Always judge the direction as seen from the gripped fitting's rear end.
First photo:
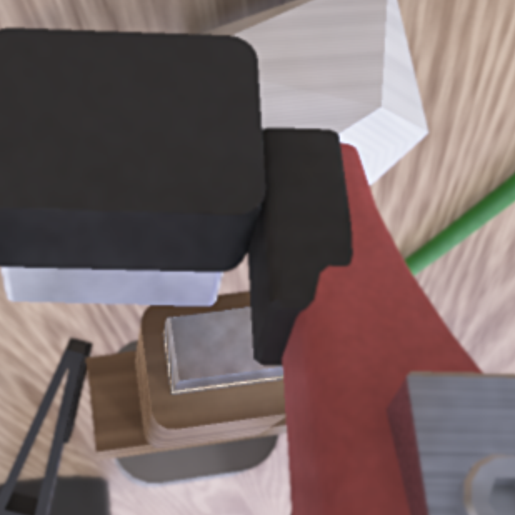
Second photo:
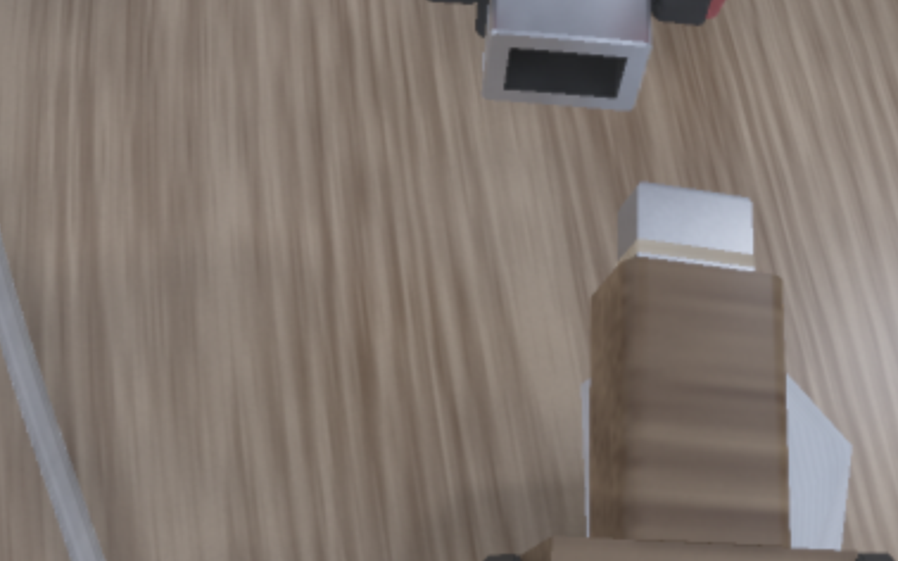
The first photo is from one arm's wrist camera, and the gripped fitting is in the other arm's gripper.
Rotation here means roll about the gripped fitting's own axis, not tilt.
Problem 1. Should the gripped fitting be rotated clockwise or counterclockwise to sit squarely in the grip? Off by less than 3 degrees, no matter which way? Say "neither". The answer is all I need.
Counterclockwise
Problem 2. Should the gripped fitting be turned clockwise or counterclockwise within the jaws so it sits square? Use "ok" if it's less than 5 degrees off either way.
Counterclockwise
